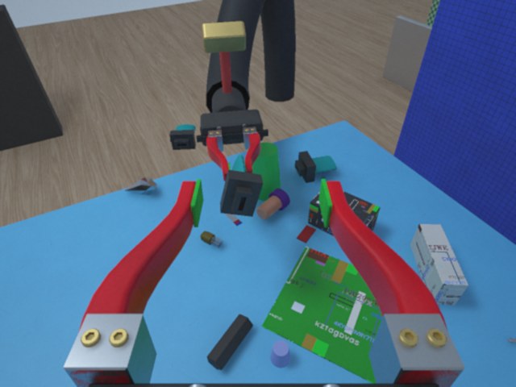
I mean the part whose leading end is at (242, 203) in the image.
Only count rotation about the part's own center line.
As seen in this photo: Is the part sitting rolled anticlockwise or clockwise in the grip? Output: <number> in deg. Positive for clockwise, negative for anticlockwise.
17

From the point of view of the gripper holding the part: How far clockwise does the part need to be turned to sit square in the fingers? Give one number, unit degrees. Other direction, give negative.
17

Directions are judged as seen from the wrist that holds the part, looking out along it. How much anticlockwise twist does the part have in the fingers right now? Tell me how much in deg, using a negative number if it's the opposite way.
17
